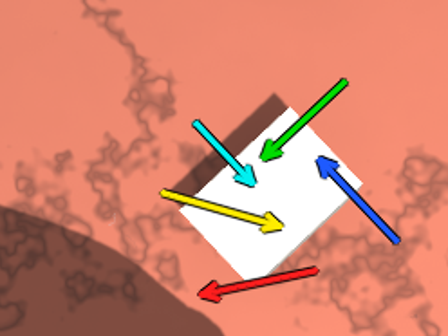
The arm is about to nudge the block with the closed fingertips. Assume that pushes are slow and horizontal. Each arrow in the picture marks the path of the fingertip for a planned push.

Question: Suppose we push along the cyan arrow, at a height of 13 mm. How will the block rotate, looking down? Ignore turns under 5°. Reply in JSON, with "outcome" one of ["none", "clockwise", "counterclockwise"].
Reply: {"outcome": "none"}
